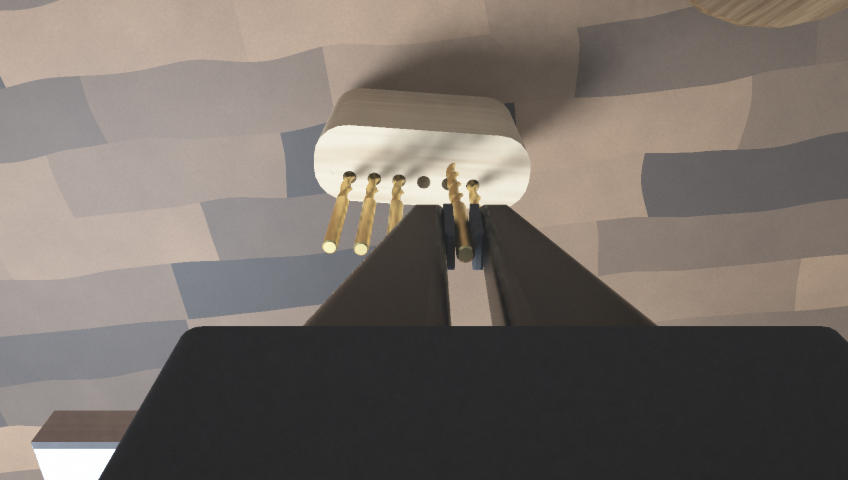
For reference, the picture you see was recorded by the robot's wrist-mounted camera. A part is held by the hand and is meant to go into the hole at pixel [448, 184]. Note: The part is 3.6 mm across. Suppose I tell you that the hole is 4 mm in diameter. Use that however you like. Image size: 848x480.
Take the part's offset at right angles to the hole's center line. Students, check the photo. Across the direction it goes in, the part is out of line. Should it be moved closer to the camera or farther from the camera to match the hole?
Farther

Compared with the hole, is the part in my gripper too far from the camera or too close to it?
It's too close to the camera.

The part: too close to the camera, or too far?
Too close

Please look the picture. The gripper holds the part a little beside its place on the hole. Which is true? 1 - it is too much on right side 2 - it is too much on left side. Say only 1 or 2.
1

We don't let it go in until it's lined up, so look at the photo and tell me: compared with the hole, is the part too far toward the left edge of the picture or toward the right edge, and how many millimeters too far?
Toward the right edge, 1.4 mm

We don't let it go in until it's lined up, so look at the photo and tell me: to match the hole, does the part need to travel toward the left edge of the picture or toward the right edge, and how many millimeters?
Toward the left edge, 1.4 mm

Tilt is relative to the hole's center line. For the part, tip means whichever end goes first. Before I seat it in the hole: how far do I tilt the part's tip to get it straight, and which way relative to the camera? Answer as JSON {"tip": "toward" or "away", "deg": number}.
{"tip": "toward", "deg": 4}

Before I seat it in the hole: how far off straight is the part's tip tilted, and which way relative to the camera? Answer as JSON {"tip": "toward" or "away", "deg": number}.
{"tip": "away", "deg": 4}

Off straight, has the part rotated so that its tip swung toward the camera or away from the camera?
Away from the camera
